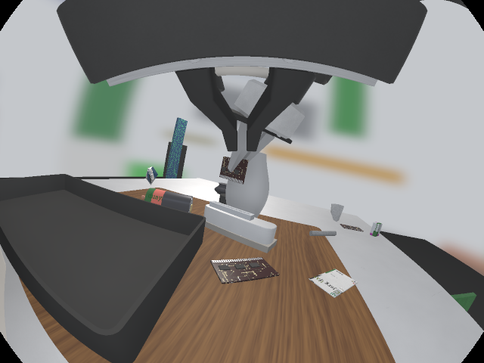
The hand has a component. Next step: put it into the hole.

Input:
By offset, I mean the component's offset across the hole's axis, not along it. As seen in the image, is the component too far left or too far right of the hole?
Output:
Too far left

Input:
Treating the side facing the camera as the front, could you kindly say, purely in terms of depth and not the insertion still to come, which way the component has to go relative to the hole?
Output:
Toward the front
